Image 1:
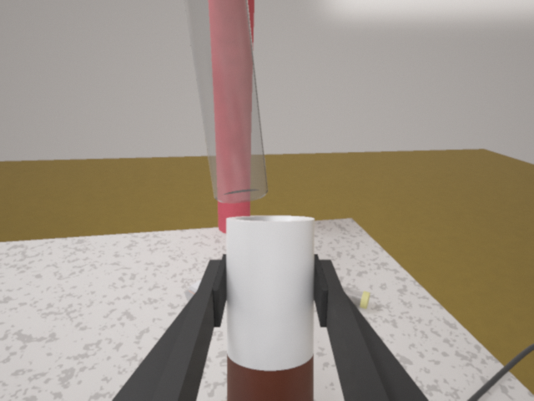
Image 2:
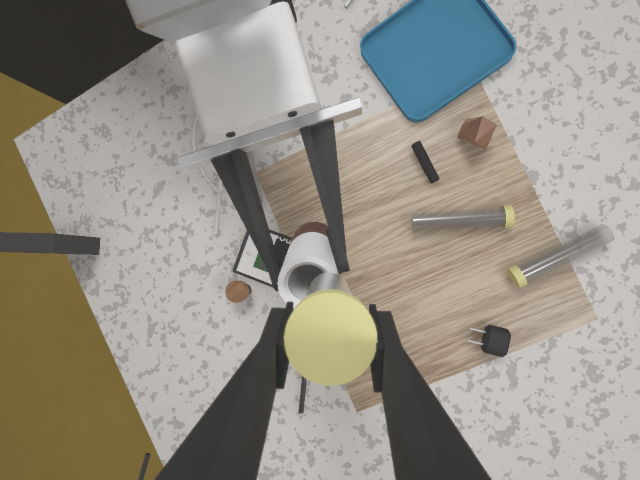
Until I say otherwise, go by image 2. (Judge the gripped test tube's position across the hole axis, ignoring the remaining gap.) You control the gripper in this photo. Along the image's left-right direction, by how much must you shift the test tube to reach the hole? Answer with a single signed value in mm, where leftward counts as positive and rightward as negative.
+11.0 mm
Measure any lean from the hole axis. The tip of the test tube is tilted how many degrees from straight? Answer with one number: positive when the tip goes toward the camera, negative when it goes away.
-16°
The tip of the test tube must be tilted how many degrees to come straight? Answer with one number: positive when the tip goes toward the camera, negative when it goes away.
+16°
